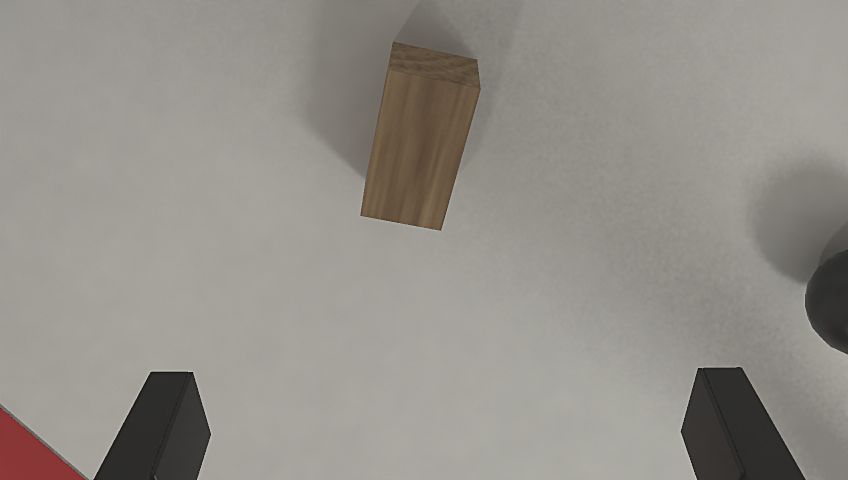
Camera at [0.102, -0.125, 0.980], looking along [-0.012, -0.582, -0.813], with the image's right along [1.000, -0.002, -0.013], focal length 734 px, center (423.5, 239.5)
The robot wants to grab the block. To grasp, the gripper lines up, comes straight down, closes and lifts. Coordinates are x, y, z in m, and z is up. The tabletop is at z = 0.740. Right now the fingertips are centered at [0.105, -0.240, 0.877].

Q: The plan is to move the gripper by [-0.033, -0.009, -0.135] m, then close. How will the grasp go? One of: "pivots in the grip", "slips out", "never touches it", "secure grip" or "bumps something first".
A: secure grip

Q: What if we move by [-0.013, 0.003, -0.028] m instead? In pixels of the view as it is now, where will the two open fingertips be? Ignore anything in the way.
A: [175, 305] and [601, 301]

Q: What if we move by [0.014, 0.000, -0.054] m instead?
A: [306, 250] and [684, 246]

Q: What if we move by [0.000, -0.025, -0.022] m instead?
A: [242, 404] and [642, 401]
